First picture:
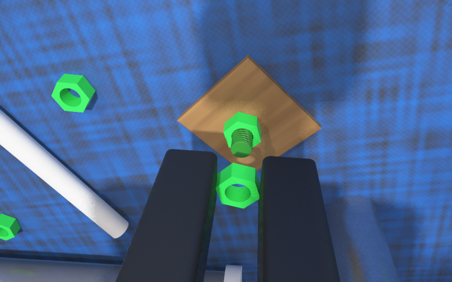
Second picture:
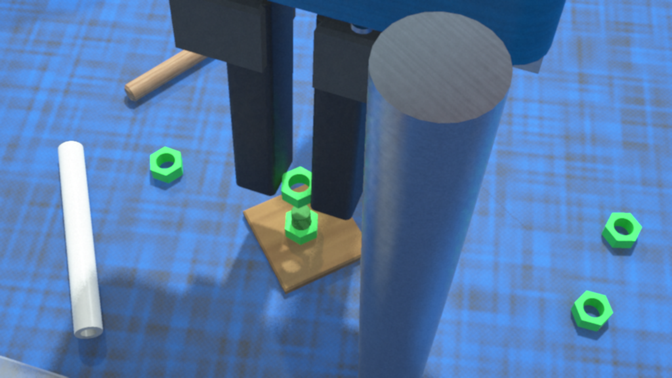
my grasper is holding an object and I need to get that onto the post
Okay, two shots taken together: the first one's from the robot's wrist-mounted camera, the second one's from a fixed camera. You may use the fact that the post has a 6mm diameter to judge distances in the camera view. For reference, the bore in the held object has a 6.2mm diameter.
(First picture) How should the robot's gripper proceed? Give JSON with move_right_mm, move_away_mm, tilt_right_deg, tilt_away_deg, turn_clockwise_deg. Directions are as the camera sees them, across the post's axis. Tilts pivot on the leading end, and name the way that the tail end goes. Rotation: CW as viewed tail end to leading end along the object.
{"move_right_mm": 0.0, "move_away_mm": 0.0, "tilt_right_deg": 0, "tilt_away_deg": 0, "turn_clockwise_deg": 0}
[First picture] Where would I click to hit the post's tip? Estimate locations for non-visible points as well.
x=241, y=150
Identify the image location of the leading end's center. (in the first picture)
x=238, y=178
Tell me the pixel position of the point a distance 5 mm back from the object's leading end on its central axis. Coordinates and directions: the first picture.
x=237, y=192
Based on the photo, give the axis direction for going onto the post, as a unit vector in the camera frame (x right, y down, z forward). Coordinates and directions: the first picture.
[0.08, -0.62, 0.78]
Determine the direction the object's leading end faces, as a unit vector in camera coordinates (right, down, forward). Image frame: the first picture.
[0.08, -0.62, 0.78]
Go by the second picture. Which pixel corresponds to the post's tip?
x=300, y=211
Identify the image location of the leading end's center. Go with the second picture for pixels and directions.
x=299, y=192
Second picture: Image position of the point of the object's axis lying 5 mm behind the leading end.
x=299, y=183
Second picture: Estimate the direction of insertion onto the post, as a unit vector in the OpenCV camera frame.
[0.00, 0.53, 0.85]
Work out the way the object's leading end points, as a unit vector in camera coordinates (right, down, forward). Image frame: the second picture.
[0.00, 0.52, 0.85]
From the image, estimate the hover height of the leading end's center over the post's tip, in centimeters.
1.10 cm
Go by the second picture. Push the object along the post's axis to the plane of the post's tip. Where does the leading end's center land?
x=300, y=211
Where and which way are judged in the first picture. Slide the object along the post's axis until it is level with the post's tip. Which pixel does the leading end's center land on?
x=241, y=150
